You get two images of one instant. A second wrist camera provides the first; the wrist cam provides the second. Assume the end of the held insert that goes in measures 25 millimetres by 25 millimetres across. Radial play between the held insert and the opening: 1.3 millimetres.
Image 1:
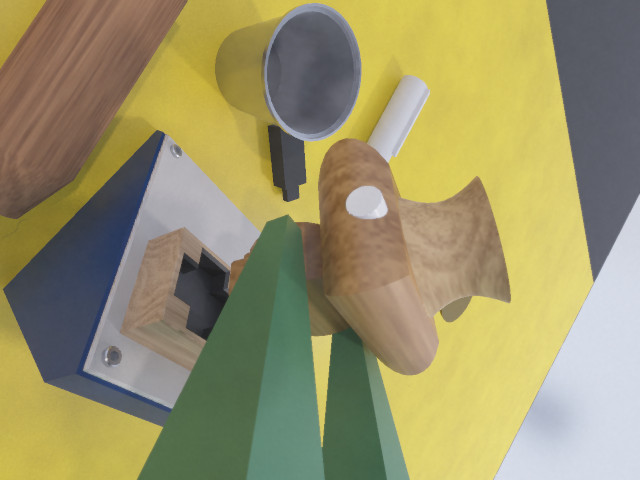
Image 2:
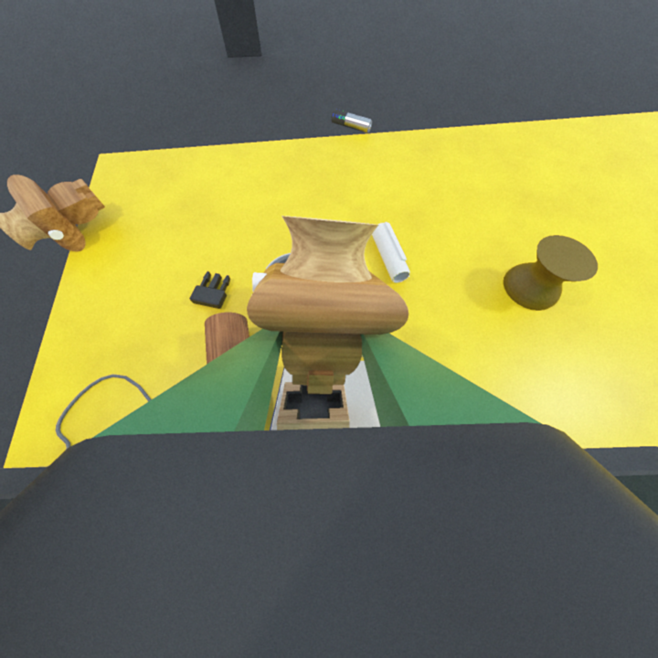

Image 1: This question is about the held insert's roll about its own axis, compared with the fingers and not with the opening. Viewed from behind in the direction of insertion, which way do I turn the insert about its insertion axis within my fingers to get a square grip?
Clockwise
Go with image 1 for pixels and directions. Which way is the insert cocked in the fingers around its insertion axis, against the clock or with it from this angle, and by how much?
Against the clock, 5°
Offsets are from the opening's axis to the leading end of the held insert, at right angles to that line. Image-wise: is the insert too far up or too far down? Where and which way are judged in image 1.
Too far down
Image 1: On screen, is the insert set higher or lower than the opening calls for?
lower
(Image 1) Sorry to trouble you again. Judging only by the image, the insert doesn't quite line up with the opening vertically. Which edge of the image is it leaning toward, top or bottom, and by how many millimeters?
Bottom, 4 mm
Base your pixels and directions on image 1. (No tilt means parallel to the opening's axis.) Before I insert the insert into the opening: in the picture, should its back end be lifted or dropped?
Lifted
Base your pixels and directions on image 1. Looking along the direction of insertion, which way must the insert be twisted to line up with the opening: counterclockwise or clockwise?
clockwise
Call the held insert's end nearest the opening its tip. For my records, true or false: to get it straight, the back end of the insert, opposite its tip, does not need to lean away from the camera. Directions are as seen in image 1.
True
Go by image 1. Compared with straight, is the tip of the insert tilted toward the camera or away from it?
The tip is tilted 4° toward the camera.
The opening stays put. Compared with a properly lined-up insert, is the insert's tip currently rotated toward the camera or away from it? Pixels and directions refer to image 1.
The tip is rotated 4° toward the camera.
